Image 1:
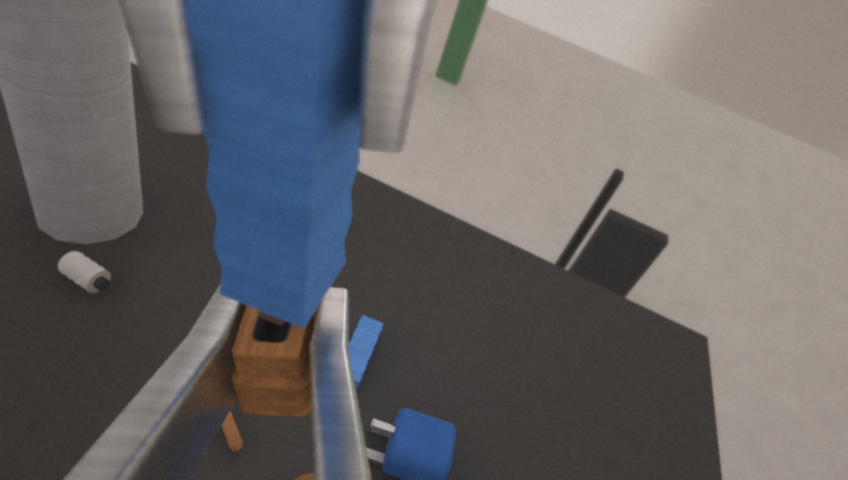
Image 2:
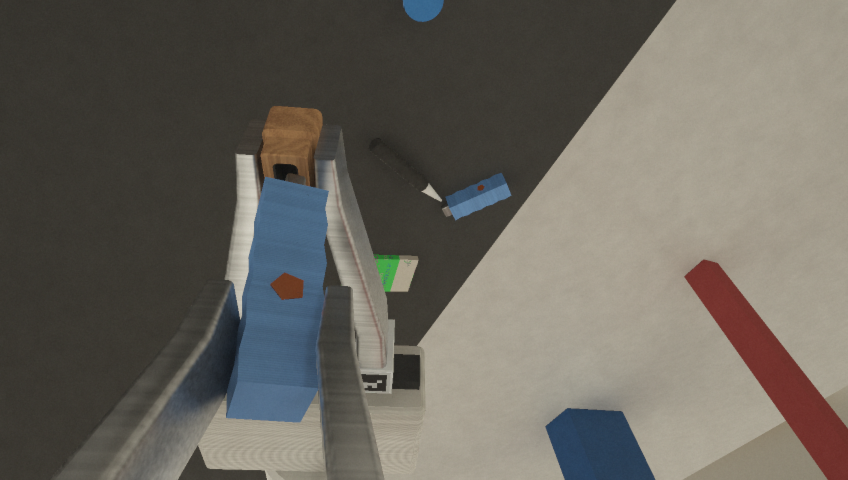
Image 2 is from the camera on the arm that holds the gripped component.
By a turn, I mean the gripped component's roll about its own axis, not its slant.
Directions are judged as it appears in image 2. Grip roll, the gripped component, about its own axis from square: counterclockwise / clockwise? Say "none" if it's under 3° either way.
Clockwise
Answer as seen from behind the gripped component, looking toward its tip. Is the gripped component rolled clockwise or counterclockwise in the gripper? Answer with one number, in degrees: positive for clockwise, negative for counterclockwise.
17
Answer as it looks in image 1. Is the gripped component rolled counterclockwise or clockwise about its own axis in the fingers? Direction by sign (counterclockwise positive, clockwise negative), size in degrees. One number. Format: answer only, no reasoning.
-17
